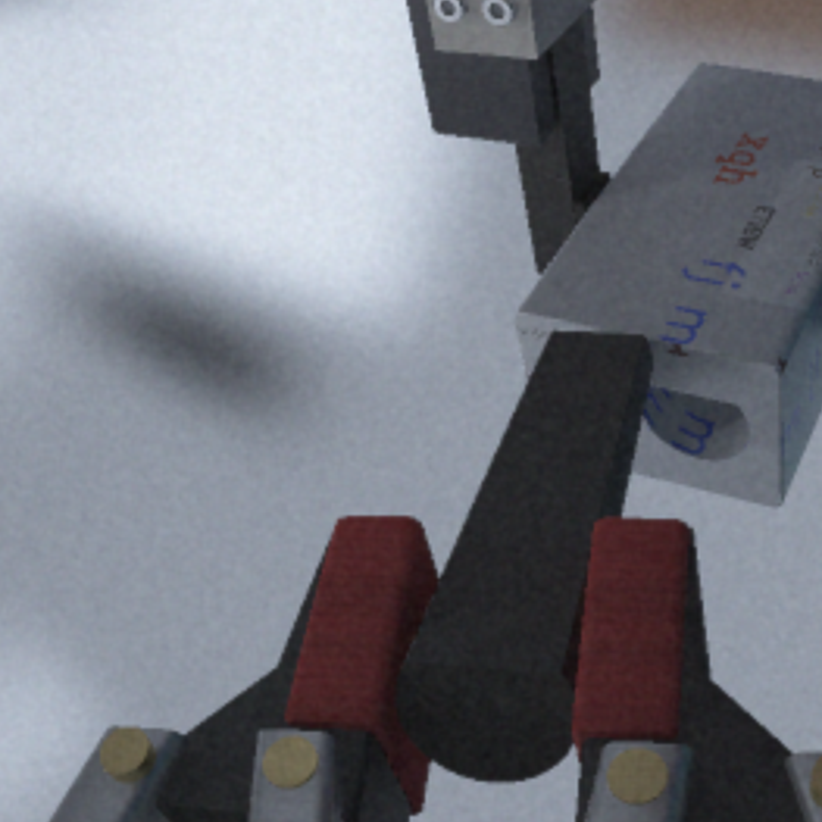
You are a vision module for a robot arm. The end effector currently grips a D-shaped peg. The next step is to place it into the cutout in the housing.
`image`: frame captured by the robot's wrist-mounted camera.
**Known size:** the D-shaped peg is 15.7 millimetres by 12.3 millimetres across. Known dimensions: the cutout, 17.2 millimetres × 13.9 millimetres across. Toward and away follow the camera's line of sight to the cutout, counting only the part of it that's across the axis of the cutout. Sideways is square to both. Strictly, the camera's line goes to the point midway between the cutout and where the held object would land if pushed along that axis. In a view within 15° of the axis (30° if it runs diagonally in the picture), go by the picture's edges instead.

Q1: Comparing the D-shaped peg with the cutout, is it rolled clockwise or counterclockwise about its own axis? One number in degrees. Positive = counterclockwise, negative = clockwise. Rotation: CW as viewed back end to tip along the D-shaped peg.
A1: -1

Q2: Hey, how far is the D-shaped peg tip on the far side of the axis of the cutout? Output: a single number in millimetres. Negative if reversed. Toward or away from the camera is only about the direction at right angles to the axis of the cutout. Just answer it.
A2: -5.5

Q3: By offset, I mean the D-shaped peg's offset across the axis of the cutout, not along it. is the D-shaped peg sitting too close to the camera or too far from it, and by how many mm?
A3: too close to the camera, 5.5 mm

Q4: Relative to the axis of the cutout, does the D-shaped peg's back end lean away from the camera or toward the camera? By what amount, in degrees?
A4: Toward, 29°

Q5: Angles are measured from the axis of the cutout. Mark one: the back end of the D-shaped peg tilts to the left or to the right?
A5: right
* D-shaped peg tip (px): (597, 362)
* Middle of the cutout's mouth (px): (694, 419)
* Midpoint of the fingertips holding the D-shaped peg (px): (520, 574)
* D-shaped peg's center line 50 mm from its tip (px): (541, 534)
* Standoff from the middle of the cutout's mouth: 3.8 mm
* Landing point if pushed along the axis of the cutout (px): (608, 344)
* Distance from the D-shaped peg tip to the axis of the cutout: 17.1 mm
